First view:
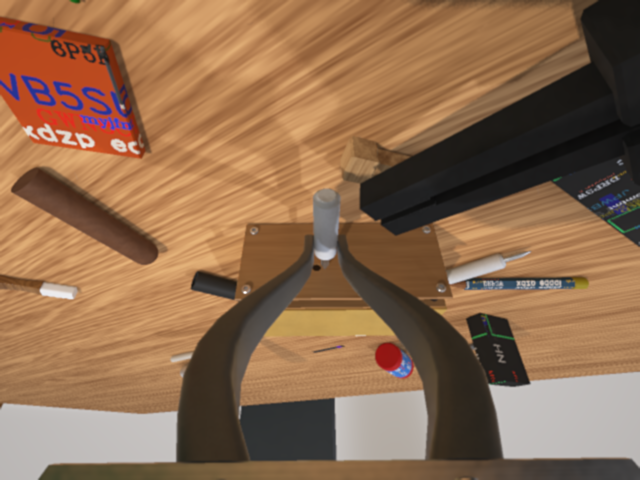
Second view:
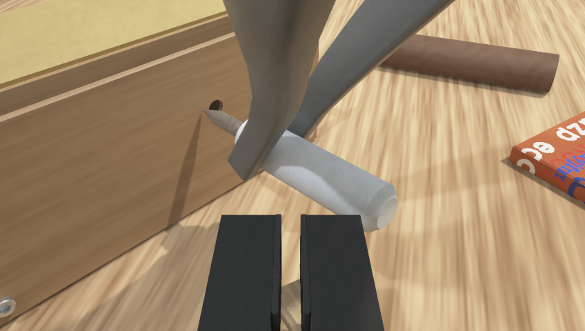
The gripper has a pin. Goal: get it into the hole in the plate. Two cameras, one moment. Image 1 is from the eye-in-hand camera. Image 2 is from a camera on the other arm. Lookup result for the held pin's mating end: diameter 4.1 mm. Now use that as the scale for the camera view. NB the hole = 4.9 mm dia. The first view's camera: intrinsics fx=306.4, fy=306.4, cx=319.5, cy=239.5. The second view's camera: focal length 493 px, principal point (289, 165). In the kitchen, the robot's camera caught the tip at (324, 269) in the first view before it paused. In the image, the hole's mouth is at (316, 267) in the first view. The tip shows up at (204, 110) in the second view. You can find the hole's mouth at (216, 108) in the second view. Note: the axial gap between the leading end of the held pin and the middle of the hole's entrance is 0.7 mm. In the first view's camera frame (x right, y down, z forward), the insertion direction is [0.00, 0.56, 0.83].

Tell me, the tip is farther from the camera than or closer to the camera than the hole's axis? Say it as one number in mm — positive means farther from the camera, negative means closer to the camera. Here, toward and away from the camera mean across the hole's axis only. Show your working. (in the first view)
The first view: tip at (324, 269), hole at (316, 267)
The second view: tip at (204, 110), hole at (216, 108)
Let g be the gap along the axis, d the offset away from the first view's camera, and s the offset to the right in the first view
s ≈ 4.4 mm
In the first view it looks -1.1 mm out along the axis: 0.48 g + 0.87 d - 0.02 s = -1.1
In the second view it looks -2.5 mm out along the axis: 0.7 g + 0.49 d - 0.52 s = -2.5
Solving: g = 0.8 mm, d = -1.6 mm
Answer: -1.6
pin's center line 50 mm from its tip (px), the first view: (326, 209)
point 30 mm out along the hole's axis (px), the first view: (316, 235)
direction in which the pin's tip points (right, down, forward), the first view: [0.00, 0.56, 0.83]
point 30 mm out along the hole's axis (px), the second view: (295, 151)
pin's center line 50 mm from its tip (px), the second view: (352, 193)
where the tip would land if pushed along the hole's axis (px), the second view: (202, 109)
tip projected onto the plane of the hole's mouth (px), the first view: (324, 269)
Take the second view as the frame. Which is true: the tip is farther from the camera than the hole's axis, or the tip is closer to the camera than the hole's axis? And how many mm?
closer, 4.2 mm
